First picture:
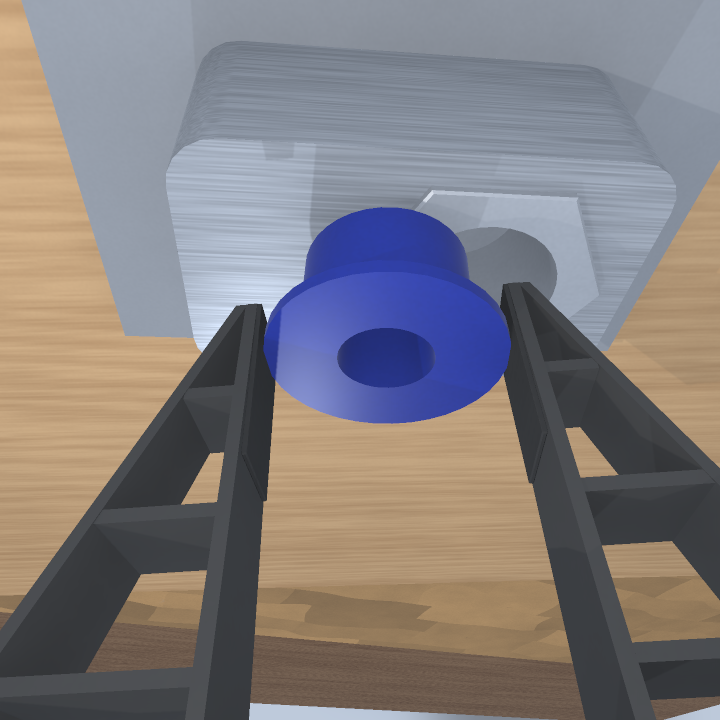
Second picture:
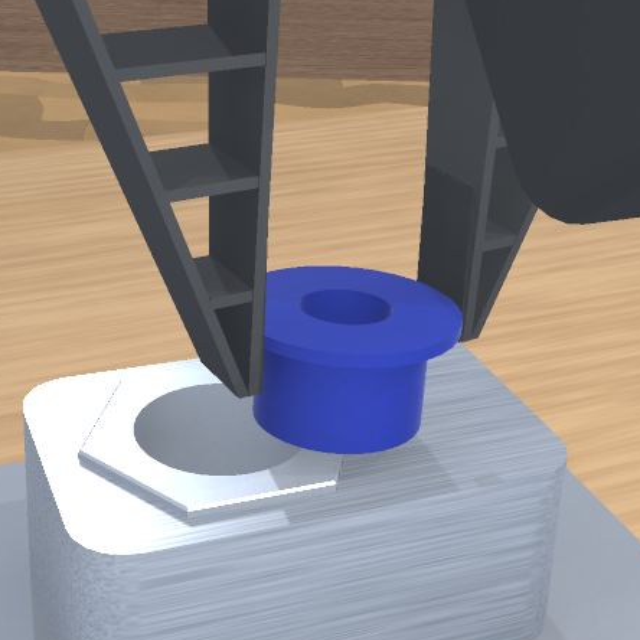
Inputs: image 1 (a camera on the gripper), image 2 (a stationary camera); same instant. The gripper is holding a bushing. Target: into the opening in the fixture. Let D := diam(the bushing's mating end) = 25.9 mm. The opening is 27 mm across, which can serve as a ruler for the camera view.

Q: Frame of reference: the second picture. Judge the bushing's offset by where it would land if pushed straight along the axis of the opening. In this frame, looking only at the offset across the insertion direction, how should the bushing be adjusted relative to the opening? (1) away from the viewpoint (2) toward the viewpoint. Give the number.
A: 2
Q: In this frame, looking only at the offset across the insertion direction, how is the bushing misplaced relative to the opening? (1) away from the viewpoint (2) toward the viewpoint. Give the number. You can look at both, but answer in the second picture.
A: 1
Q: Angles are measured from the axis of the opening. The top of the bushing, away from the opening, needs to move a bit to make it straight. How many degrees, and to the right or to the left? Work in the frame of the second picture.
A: 1.6° to the left
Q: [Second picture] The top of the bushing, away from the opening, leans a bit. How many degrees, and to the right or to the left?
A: 1.6° to the right
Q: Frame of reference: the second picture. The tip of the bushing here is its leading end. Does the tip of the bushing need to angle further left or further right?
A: Further right
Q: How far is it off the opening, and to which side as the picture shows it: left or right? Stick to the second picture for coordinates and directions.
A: 18 mm to the right
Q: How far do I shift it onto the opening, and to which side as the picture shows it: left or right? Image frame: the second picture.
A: 18 mm to the left
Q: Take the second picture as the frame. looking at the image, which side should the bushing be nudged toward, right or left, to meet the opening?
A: left
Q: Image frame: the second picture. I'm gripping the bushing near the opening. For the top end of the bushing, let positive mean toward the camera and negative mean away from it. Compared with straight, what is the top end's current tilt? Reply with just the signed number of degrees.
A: -4.1
